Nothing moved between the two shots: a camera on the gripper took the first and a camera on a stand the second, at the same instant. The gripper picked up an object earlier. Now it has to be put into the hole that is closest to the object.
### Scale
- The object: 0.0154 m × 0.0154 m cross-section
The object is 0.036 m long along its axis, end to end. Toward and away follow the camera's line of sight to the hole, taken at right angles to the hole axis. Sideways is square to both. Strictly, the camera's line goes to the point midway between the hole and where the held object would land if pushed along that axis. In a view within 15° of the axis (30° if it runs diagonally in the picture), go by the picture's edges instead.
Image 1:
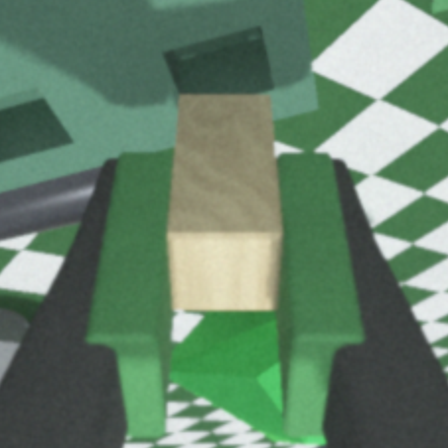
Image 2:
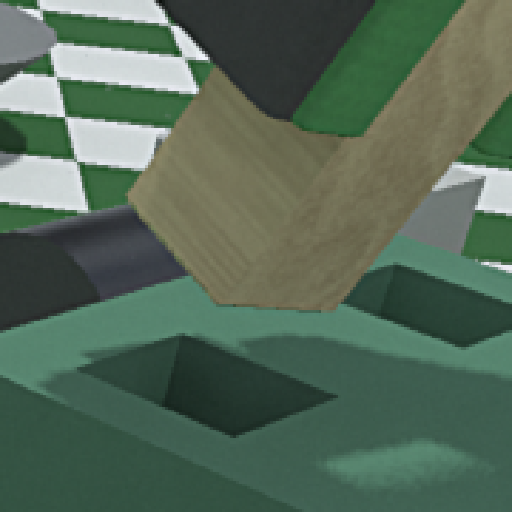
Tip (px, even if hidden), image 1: (224, 130)
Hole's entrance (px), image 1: (221, 72)
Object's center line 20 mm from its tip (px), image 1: (224, 202)
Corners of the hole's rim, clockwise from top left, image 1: (161, 52), (260, 25), (274, 89), (186, 113)
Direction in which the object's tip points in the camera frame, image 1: [0.00, -0.68, 0.73]
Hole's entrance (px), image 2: (206, 382)
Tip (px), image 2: (225, 259)
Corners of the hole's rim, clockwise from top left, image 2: (73, 368), (181, 332), (339, 396), (233, 438)
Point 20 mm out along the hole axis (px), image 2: (264, 174)
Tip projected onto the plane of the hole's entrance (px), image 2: (195, 369)
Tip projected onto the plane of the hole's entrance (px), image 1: (215, 82)
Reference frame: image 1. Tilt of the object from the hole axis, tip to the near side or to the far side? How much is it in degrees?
Far side, 20°
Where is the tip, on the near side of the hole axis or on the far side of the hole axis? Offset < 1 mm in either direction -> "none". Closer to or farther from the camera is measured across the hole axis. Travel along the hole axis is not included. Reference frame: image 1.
Far side
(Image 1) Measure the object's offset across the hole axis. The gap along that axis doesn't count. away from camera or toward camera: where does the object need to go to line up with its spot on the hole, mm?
toward camera, 2.5 mm
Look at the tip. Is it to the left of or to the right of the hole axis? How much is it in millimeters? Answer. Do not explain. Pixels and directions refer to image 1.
Left, 1.5 mm
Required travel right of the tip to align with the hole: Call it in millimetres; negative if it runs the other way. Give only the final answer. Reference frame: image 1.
1.5
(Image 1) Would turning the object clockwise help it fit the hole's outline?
No.
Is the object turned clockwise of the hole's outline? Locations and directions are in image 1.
Yes.
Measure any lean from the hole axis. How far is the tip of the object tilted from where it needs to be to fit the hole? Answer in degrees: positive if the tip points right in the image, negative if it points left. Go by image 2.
-20°
